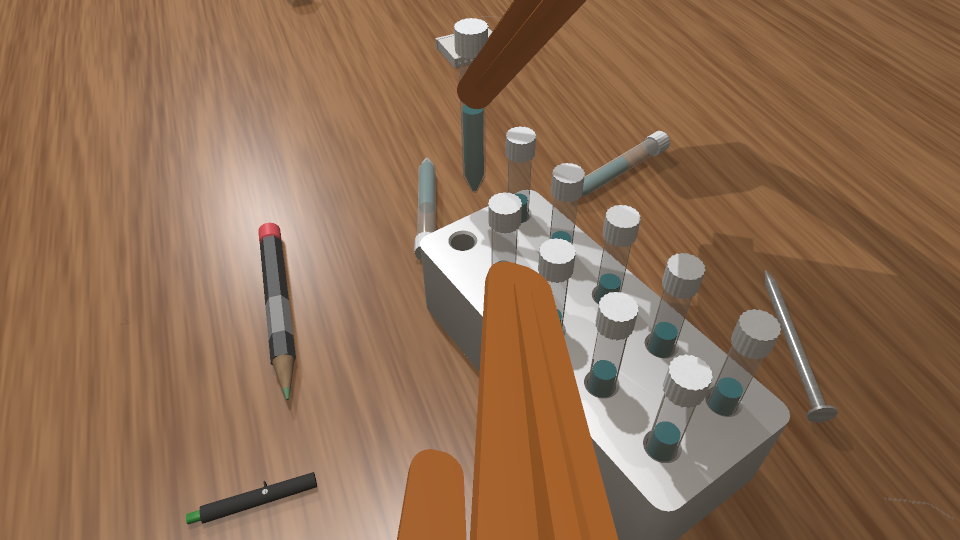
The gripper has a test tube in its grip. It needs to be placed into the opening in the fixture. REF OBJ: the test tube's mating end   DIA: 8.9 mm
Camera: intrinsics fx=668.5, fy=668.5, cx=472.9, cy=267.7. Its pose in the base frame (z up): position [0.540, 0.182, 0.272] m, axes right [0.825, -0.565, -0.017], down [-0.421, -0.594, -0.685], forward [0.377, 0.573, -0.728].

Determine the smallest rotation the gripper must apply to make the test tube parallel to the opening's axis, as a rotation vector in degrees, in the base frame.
[0, 0, 0]

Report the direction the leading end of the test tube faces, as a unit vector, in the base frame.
[0.00, 0.00, -1.00]

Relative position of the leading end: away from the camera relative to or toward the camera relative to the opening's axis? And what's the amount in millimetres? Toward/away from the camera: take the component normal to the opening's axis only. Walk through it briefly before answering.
Leading end at (474, 191), opening at (462, 240)
Gap along the axis ≈ 10.8 mm
Pushed straight in, it lands at (475, 211)
Its miss has a component of 29.0 px away from the camera
Scale that way ≈ 1.69 px/mm
Offset = 29.0 / 1.69 = 17.2 mm
So: 17.2 mm away

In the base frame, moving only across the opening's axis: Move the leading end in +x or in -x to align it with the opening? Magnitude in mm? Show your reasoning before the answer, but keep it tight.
Move right ≈ -5.3 mm, along [0.84, -0.54, 0.00]
Move away from the camera ≈ -17.1 mm, along [0.54, 0.84, 0.00]
x: -5.3 × 0.84 + -17.1 × 0.54 = -13.7 mm
So: 13.7 mm -x

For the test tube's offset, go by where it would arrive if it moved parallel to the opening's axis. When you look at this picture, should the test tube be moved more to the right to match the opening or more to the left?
left

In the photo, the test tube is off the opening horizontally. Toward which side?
The right side

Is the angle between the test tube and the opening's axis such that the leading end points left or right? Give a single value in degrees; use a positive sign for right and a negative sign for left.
0

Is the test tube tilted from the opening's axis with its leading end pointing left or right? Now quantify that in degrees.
0 deg

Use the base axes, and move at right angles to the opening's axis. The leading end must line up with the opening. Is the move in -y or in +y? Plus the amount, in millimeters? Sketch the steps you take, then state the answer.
Move right ≈ -5.3 mm, along [0.84, -0.54, 0.00]
Move away from the camera ≈ -17.1 mm, along [0.54, 0.84, 0.00]
y: -5.3 × -0.54 + -17.1 × 0.84 = -11.5 mm
So: 11.5 mm -y
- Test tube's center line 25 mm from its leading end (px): (473, 139)
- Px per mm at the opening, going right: 2.5
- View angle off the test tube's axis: 50 deg
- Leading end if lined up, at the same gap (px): (461, 220)
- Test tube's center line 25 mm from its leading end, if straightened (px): (473, 139)
